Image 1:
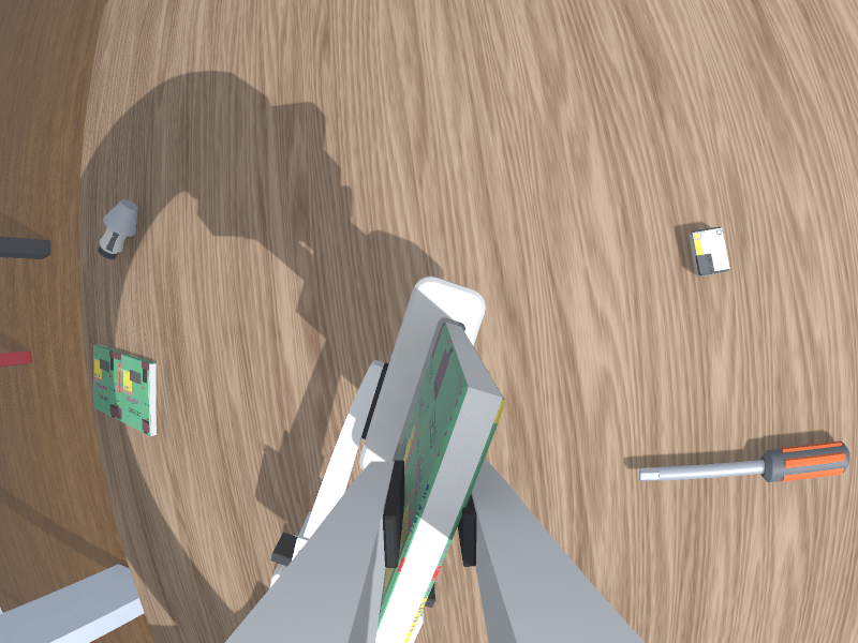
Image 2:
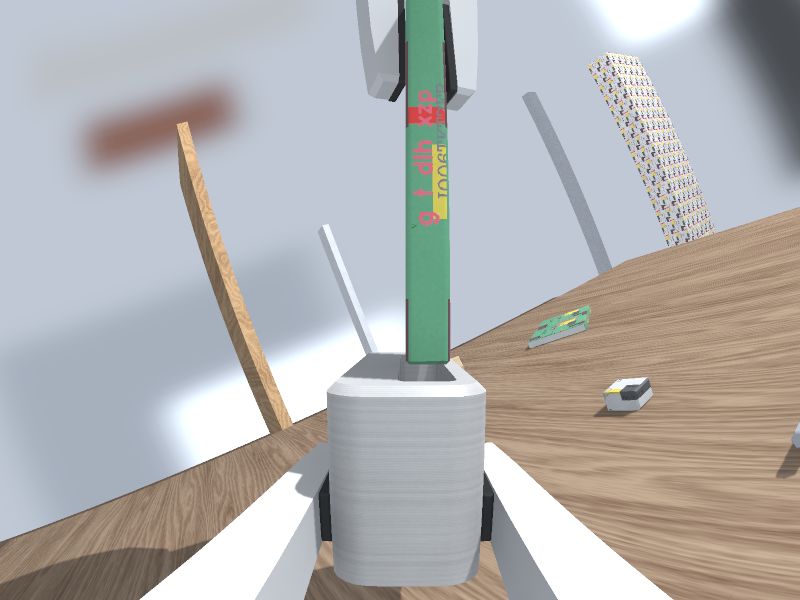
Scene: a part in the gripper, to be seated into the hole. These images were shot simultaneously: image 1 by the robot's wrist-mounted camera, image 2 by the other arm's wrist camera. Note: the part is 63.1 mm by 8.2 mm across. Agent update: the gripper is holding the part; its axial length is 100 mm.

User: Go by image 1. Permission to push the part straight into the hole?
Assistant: Yes. It's lined up and straight, so guide it straight in.
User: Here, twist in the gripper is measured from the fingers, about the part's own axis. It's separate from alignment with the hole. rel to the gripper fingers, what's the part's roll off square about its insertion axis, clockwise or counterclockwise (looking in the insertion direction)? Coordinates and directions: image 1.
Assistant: clockwise
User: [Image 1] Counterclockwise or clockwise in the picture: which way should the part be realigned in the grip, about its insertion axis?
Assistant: counterclockwise
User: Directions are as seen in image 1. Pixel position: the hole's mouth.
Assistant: (426, 400)
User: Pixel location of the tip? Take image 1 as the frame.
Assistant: (427, 402)
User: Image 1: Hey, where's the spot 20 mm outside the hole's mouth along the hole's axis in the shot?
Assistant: (427, 415)
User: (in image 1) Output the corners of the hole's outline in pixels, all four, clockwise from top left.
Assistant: (440, 315), (467, 324), (414, 477), (389, 469)
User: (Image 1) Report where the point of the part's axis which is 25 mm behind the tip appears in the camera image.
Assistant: (427, 422)
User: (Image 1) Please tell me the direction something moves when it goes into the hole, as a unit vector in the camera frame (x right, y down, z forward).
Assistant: [-0.02, -0.12, 0.99]
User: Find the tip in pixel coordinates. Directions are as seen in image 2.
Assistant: (422, 352)
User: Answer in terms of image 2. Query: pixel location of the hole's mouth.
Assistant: (421, 364)
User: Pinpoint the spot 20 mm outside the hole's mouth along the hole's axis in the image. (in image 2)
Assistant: (421, 284)
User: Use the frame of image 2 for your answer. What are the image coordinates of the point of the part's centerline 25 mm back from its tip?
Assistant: (422, 253)
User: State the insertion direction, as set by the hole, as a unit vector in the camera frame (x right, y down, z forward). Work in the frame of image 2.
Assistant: [0.00, 1.00, -0.04]
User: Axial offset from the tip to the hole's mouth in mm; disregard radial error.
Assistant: 2.9 mm
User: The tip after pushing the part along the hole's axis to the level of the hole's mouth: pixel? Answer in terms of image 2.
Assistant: (422, 364)
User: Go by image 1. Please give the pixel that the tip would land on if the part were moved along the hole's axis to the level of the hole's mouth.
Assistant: (427, 399)
